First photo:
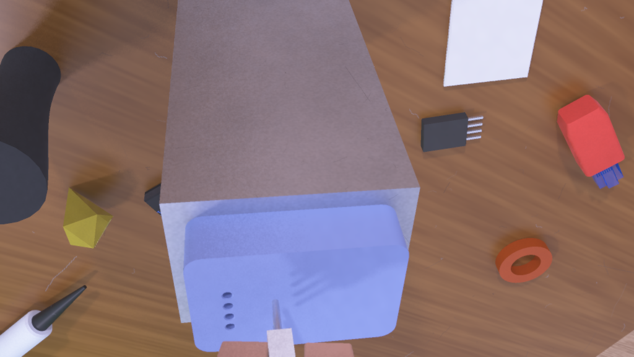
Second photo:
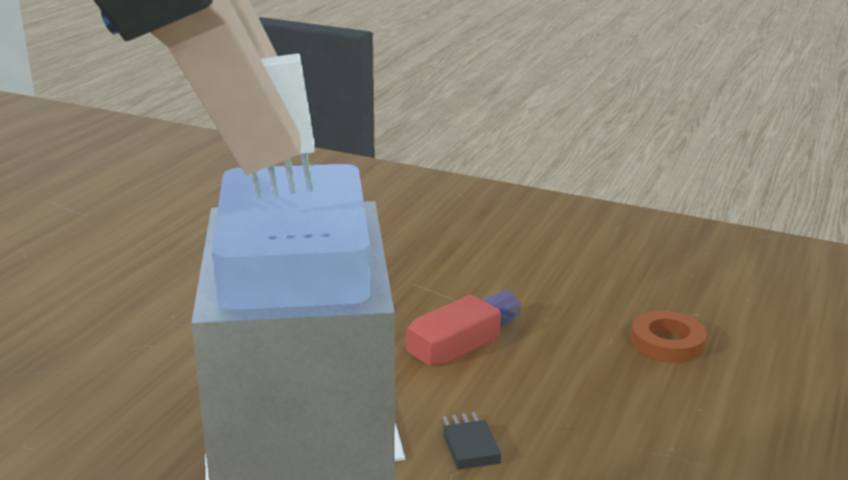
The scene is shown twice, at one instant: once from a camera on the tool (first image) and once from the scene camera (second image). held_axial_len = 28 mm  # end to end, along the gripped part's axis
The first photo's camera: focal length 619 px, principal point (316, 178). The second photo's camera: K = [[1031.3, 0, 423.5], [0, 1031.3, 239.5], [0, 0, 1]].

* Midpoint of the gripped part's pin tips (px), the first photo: (275, 320)
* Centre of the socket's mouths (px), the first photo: (228, 311)
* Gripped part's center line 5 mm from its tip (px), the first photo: (277, 339)
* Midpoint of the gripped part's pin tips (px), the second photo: (284, 194)
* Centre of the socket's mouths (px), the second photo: (298, 235)
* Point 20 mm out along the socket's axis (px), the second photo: (293, 141)
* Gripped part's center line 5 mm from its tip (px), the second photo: (280, 171)
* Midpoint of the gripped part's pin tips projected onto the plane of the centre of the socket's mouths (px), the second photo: (286, 216)
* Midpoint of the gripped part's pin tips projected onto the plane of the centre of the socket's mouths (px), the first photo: (273, 300)
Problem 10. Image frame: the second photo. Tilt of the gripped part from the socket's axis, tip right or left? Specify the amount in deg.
Right, 6 degrees
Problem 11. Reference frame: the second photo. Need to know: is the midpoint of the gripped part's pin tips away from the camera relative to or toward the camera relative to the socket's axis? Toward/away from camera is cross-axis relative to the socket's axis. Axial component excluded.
Away
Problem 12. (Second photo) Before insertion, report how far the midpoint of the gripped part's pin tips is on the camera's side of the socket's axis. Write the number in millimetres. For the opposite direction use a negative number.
-9
